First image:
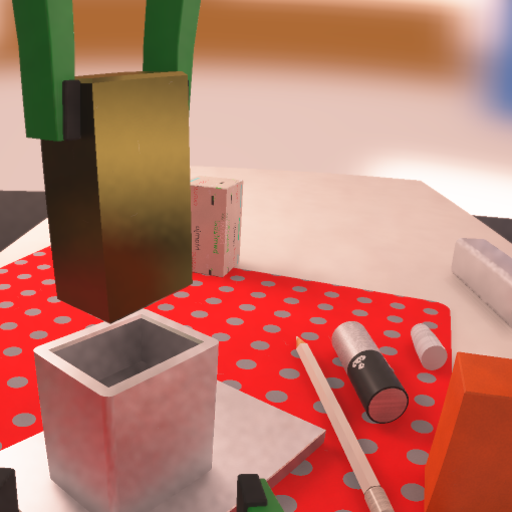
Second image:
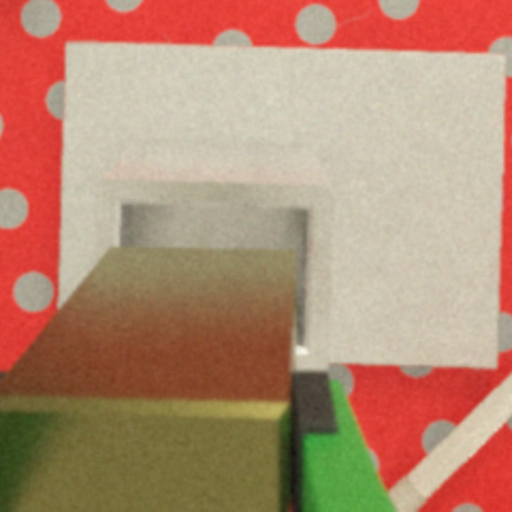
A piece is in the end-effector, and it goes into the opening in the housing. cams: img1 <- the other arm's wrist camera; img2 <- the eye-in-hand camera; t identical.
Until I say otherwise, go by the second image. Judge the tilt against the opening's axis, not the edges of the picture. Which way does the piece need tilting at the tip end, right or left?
Left
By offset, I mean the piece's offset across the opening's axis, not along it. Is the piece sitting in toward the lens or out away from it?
out
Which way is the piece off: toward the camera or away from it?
Away from the camera, 1 mm.
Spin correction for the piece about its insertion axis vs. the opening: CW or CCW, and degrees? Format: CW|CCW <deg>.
CW 2
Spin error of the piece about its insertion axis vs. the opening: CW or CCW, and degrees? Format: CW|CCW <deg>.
CCW 2
